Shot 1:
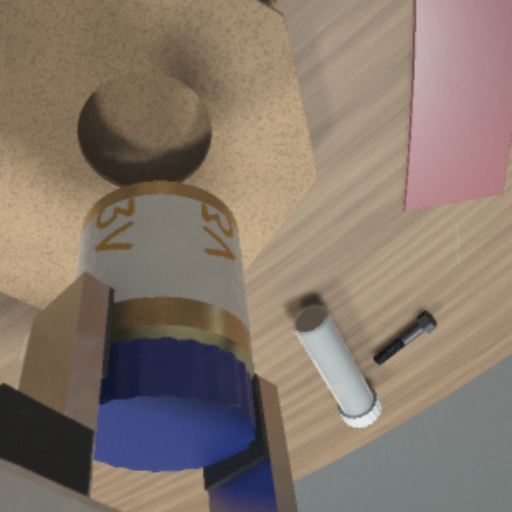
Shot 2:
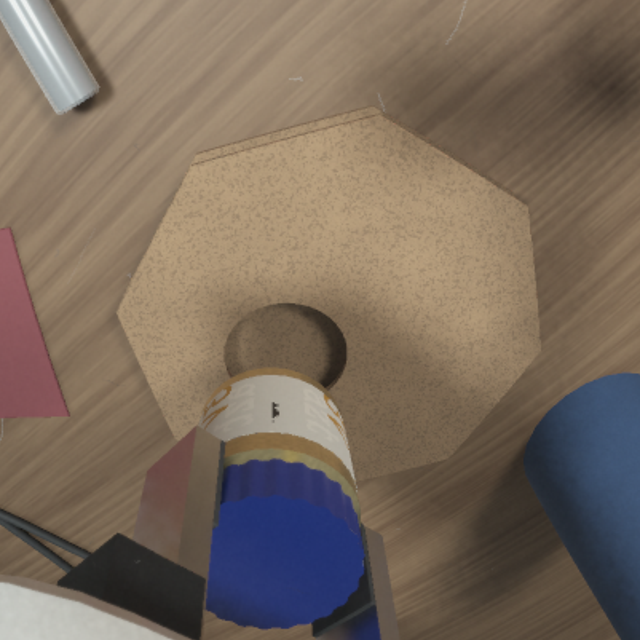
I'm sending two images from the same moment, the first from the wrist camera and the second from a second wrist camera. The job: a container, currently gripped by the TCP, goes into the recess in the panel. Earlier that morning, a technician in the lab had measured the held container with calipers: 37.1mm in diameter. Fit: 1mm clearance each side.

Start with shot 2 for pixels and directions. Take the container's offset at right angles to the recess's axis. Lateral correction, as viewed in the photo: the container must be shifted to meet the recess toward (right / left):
Right

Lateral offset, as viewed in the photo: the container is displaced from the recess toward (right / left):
Left

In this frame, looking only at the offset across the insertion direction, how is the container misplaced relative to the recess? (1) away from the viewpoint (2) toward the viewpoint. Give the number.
2

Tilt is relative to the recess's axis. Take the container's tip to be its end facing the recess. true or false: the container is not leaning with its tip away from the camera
false

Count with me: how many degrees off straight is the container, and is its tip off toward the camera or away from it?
11 degrees, away from the camera.

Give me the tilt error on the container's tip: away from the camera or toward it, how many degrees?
Away from the camera, 11°
